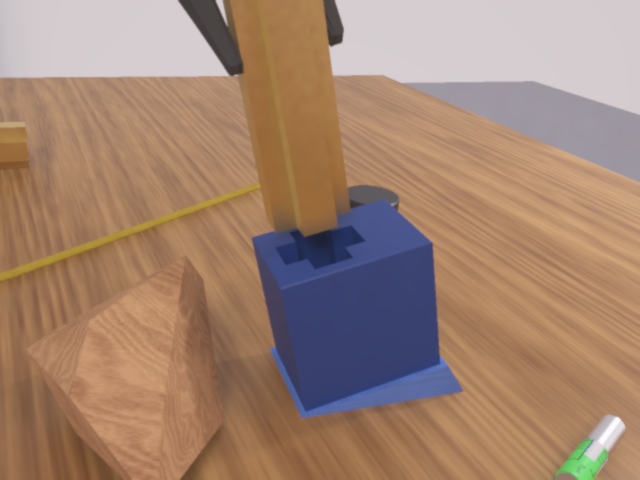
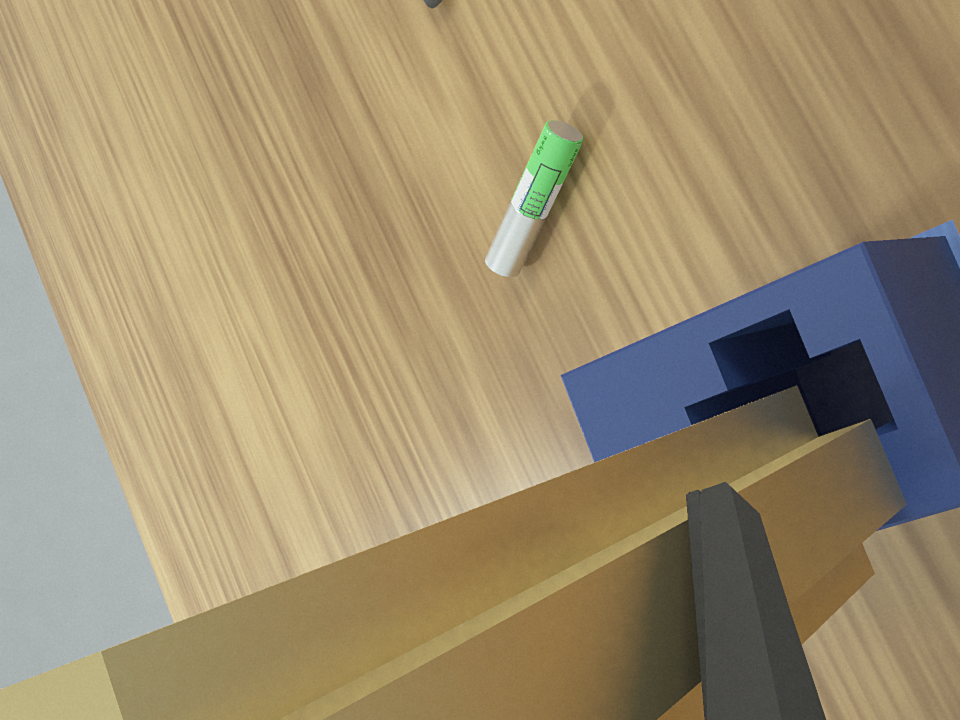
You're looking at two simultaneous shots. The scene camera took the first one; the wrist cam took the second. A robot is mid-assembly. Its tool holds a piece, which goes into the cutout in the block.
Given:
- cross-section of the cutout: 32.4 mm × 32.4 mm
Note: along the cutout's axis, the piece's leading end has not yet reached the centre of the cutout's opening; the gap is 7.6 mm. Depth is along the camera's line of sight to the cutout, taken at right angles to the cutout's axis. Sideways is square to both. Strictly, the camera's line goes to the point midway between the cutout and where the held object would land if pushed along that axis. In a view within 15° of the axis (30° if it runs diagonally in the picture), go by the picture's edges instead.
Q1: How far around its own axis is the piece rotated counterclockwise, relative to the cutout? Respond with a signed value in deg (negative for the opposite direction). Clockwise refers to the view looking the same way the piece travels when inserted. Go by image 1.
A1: 0
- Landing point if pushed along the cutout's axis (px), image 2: [810, 481]
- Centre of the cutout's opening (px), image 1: [319, 244]
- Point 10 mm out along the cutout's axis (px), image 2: [764, 427]
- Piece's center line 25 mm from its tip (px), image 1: [298, 157]
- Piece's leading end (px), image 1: [308, 215]
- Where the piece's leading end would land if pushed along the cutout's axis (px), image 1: [311, 232]
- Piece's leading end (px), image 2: [795, 491]
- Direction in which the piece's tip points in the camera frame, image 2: [0.56, -0.11, 0.82]
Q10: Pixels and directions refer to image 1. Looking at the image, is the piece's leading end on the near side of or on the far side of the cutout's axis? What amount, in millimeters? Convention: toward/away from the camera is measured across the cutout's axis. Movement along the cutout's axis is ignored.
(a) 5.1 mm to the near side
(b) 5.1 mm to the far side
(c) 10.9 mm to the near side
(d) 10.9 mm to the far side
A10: d
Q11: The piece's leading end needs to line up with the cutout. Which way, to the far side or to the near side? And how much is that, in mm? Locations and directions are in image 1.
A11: 10.9 mm to the near side
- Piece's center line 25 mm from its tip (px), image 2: [736, 527]
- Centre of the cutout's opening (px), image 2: [785, 417]
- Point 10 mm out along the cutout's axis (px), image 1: [316, 221]
